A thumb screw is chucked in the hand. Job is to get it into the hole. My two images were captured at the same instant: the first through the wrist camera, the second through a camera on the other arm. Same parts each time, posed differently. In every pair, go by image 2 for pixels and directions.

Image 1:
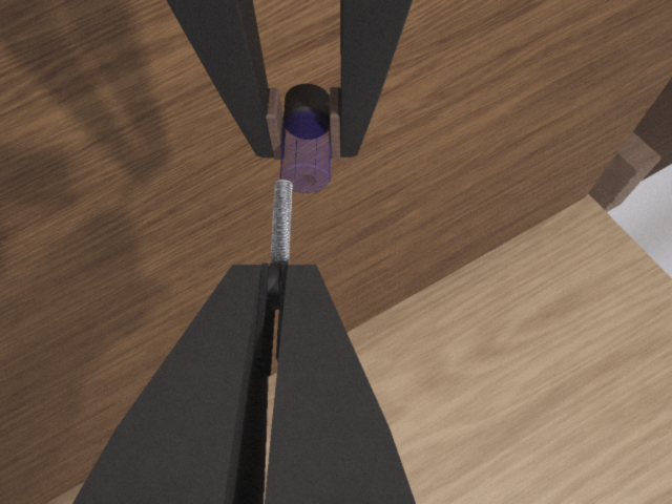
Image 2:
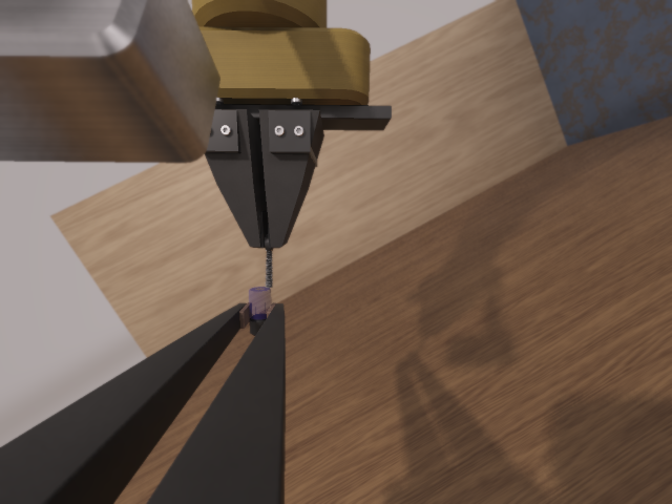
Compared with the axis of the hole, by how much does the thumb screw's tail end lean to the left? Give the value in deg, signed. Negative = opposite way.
-1
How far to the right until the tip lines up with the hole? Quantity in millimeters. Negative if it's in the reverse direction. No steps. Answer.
-4.6

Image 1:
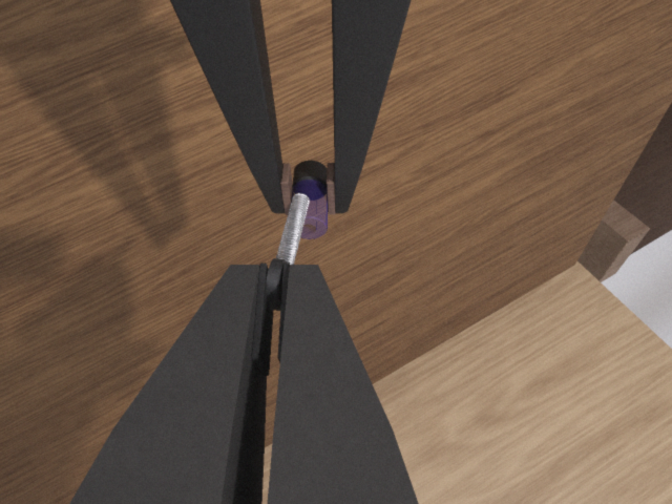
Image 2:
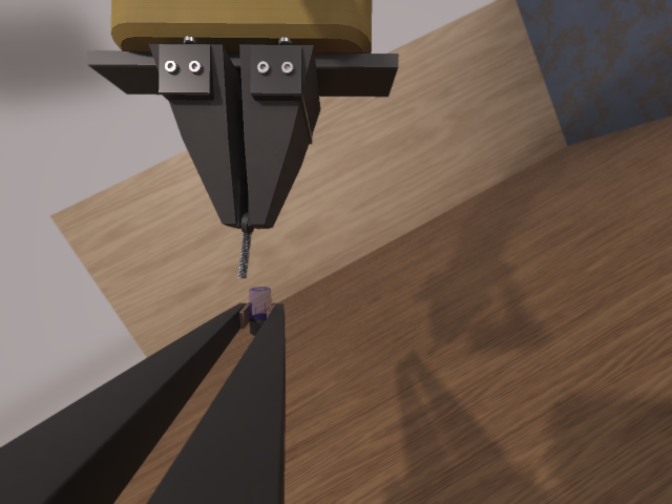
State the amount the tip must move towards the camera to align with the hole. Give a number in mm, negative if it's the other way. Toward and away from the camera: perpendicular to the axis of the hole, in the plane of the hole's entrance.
-25.3
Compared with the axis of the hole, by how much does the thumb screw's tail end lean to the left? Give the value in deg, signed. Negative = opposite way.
-8
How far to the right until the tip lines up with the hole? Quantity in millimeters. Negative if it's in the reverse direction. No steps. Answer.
7.9

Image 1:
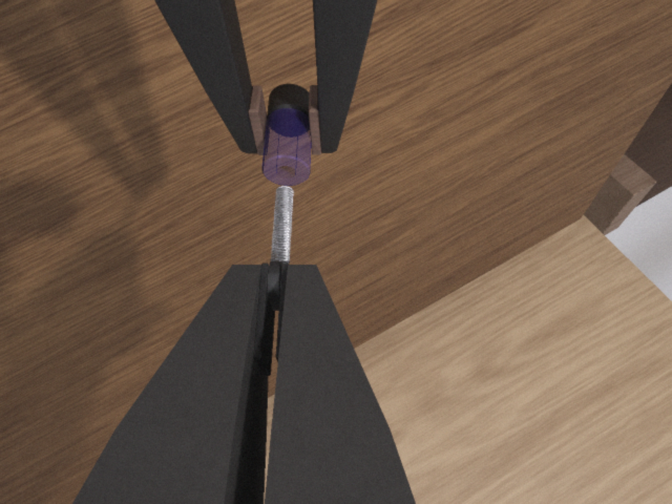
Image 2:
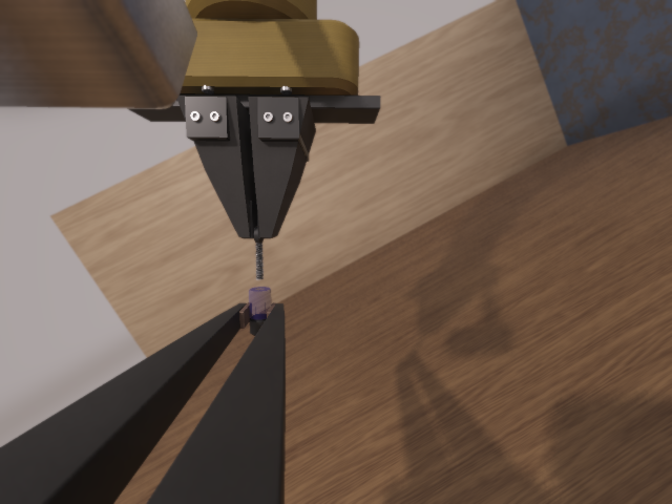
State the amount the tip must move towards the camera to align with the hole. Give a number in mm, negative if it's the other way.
0.0
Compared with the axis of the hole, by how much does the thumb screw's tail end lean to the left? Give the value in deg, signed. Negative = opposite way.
0
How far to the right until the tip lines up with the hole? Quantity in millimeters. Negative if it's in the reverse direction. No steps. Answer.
0.0
